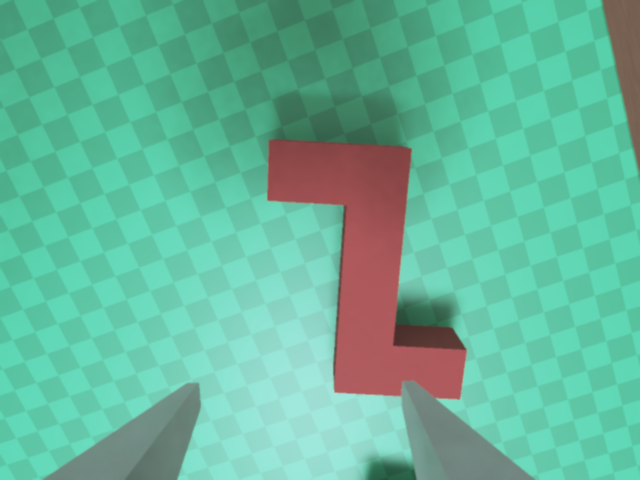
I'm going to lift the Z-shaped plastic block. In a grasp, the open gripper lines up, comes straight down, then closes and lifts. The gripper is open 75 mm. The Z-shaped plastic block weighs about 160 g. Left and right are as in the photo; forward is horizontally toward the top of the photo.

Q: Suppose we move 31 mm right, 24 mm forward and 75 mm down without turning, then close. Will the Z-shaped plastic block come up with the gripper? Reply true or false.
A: true

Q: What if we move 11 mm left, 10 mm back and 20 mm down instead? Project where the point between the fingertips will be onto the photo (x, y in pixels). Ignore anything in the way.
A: (277, 389)

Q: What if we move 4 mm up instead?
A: (301, 400)
